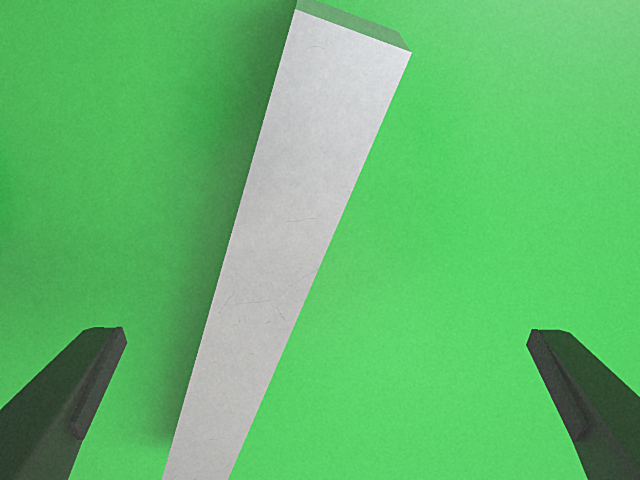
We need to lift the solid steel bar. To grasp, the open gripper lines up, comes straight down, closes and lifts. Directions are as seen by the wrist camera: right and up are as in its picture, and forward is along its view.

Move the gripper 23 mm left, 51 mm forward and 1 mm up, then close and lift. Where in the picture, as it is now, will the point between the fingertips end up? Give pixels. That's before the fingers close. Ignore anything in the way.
(251, 298)

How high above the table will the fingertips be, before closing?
6 mm

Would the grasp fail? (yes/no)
no

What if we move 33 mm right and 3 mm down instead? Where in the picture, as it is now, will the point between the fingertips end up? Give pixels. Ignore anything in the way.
(480, 349)

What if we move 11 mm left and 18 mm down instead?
(275, 421)
